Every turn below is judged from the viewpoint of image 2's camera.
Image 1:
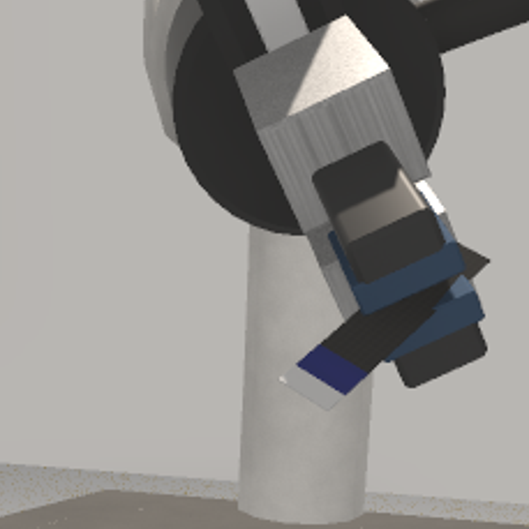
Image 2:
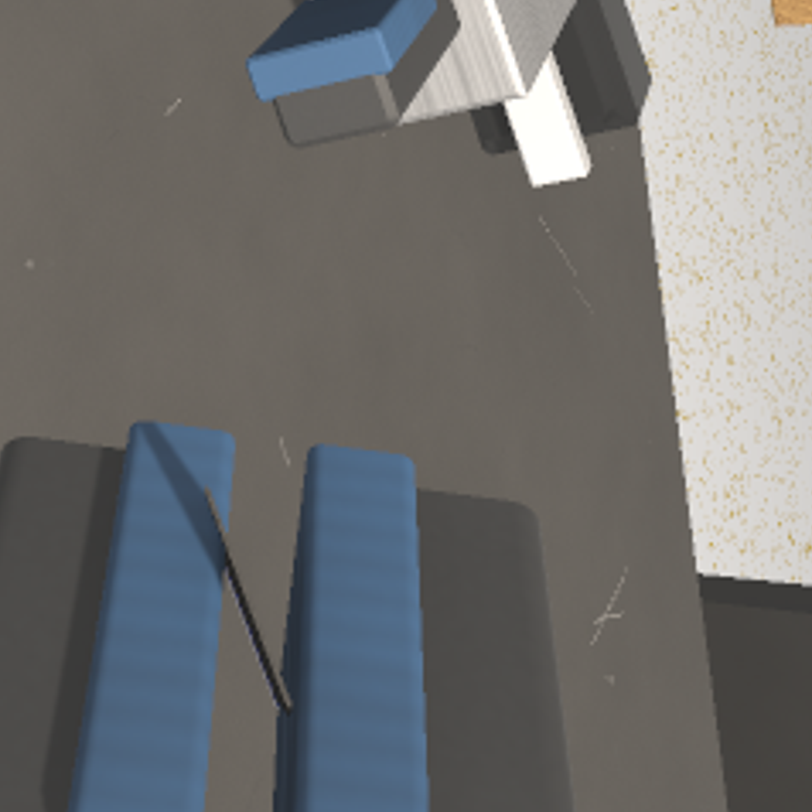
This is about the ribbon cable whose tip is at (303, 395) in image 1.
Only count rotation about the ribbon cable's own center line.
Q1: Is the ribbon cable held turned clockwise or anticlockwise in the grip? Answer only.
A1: anticlockwise
